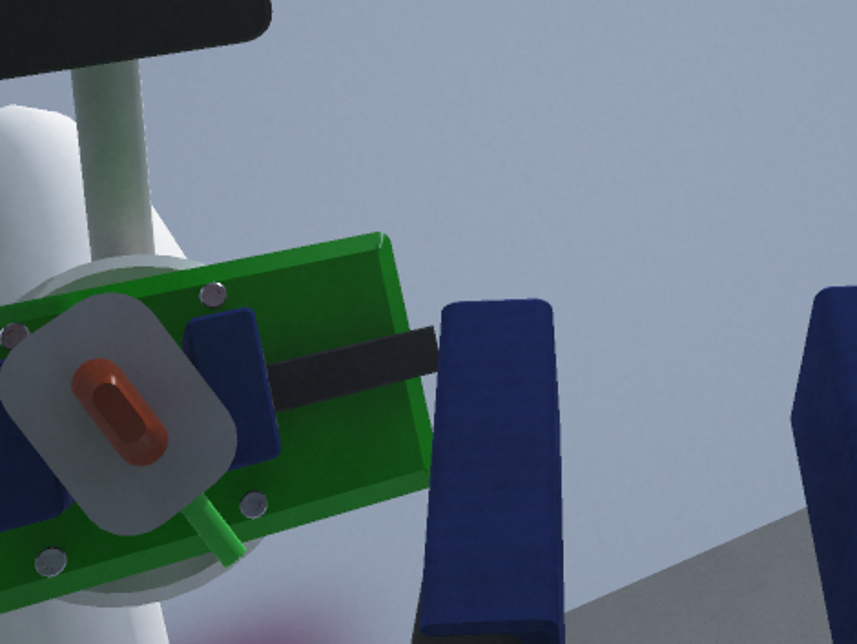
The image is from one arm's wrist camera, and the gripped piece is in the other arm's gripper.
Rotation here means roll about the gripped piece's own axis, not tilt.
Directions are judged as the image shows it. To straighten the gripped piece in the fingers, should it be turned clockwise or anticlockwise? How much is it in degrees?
clockwise, 25 degrees
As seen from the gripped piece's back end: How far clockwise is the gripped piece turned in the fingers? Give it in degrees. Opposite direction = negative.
25
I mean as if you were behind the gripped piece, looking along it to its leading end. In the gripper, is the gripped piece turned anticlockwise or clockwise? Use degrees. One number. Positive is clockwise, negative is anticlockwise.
25
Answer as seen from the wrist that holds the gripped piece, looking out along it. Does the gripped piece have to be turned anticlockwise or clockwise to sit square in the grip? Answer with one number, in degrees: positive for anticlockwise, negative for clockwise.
25
